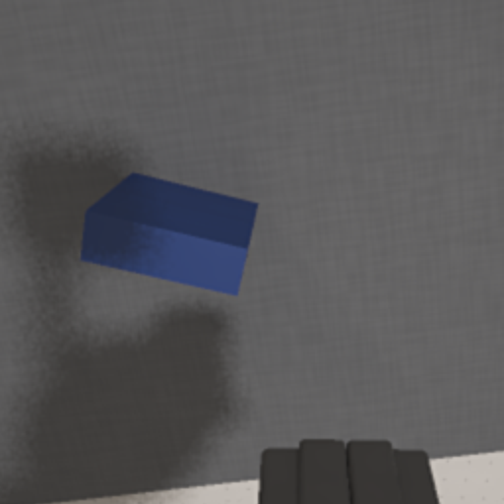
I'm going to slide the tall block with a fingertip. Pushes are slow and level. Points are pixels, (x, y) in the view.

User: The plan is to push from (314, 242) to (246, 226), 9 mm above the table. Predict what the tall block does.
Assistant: It slides along with almost no turn.
